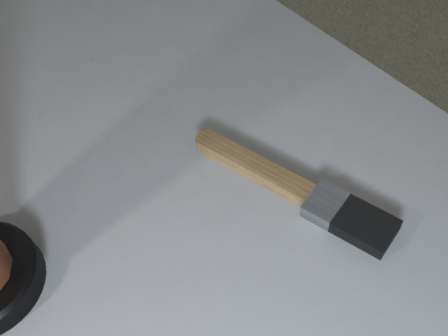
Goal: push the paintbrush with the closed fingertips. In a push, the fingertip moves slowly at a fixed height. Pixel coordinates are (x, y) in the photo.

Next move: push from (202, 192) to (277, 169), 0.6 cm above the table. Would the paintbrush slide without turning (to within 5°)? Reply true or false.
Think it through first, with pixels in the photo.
In the photo, it goes mostly right.
The center of mass is at (302, 192).
The push's line passes above the center of mass.
Pushing right, above the center of mass, turns it clockwise.
Answer: false
